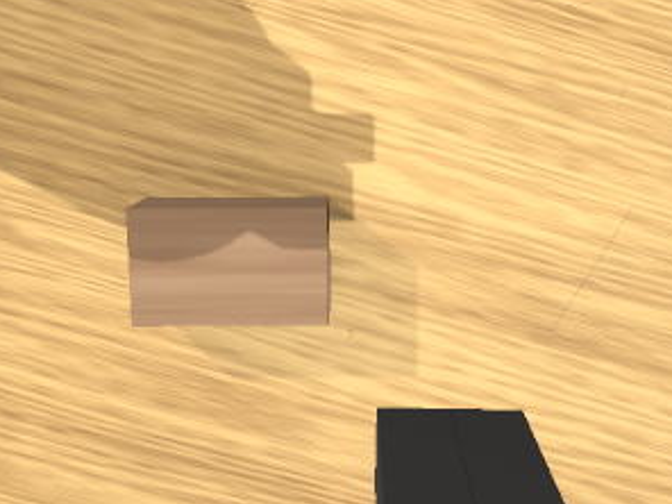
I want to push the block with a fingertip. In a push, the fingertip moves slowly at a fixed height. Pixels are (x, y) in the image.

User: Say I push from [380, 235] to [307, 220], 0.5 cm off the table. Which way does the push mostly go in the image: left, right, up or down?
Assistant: left

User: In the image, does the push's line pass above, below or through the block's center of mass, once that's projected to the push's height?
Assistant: Above it

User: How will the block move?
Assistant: It slides, and turns counterclockwise by about 5° (seen from above).
